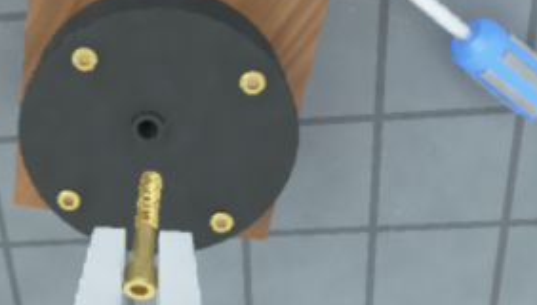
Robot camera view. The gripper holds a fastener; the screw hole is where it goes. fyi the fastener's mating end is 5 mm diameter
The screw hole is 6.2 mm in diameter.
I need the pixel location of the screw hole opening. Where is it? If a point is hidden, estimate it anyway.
(147,129)

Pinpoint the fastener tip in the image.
(151,177)

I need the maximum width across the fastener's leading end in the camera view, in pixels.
19

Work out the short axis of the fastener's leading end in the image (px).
13

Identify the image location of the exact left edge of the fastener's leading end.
(141,177)

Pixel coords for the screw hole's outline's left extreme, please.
(136,129)

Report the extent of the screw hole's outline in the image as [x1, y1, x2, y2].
[136, 120, 158, 139]

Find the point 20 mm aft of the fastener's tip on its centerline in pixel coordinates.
(144,245)

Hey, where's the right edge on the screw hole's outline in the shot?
(158,130)

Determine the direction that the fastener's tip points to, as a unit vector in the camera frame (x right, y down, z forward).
[0.12, -0.65, 0.75]

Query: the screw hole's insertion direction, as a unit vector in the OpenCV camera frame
[0.07, -0.41, 0.91]

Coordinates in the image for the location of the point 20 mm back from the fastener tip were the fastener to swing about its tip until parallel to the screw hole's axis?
(149,226)

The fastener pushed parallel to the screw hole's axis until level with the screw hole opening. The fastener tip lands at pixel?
(153,121)

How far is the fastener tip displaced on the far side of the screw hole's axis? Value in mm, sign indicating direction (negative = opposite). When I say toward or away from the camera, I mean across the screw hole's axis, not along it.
-2.6

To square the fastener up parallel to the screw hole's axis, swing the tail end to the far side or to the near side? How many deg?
17 deg to the near side
